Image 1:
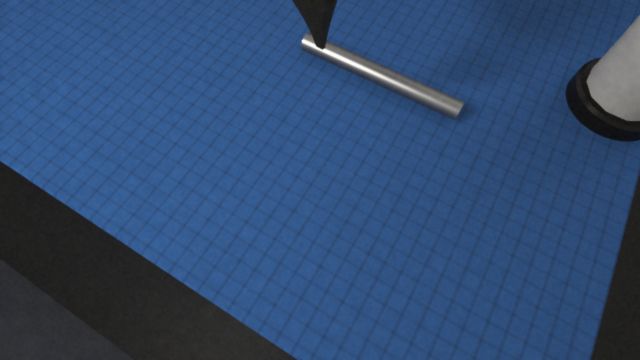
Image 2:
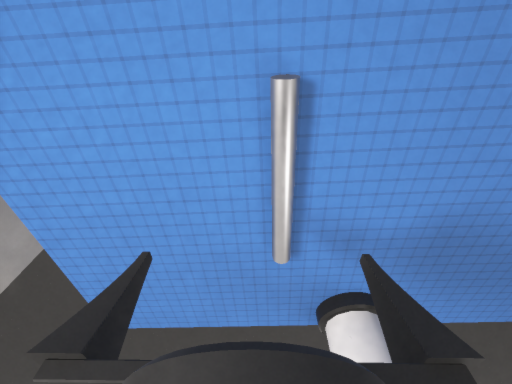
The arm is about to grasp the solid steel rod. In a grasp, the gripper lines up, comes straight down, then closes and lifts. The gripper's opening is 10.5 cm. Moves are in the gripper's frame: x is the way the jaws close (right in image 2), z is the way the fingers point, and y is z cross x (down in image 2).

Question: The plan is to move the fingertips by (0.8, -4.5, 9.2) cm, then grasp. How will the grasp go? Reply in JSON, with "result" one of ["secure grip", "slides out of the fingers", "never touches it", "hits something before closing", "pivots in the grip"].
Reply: {"result": "pivots in the grip"}

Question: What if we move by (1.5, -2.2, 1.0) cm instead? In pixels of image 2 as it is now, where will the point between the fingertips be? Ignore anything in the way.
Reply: (287, 209)

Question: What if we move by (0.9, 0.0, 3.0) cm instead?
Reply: (271, 217)

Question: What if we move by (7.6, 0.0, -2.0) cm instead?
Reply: (431, 295)

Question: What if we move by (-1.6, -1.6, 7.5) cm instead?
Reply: (234, 159)
